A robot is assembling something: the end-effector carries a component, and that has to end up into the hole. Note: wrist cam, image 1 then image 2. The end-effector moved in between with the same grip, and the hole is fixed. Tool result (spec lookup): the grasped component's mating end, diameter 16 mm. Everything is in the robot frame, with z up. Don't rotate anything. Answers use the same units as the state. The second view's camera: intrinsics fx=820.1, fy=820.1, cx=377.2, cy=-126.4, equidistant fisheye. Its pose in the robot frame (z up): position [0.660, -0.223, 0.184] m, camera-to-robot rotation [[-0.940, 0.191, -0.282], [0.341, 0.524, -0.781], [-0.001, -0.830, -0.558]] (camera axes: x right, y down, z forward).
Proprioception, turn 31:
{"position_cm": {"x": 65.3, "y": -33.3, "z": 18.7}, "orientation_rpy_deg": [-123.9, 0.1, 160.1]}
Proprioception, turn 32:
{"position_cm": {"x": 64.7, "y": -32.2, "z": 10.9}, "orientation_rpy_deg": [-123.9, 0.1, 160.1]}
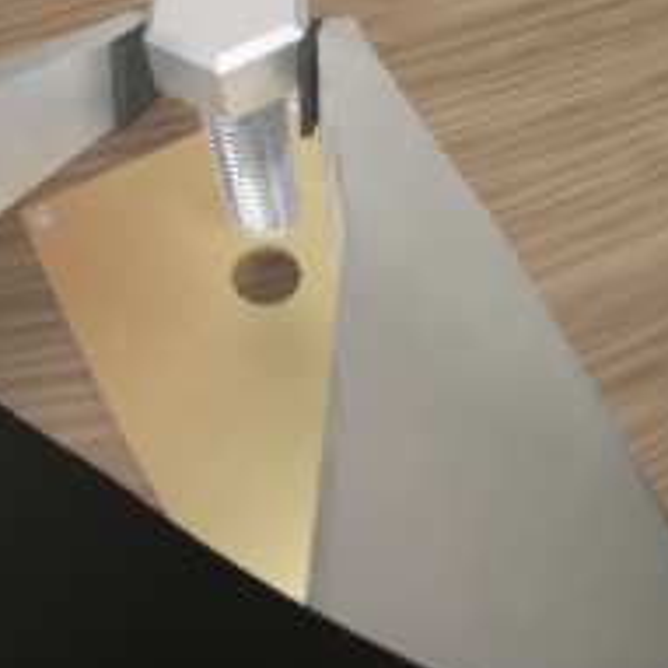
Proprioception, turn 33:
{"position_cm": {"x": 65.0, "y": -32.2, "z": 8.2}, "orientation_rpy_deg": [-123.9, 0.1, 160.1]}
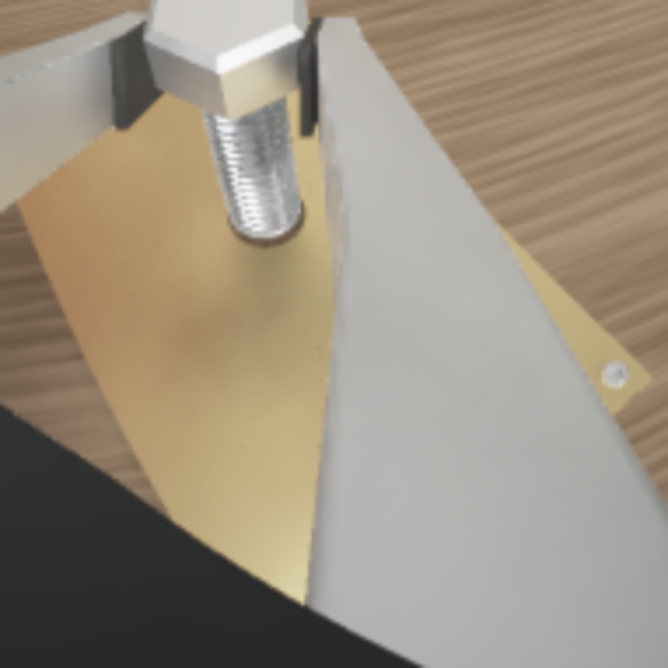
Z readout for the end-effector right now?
8.2 cm

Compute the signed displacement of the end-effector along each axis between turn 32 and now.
{"x": 0.3, "y": 0.0, "z": -2.7}

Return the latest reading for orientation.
[-123.9, 0.1, 160.1]
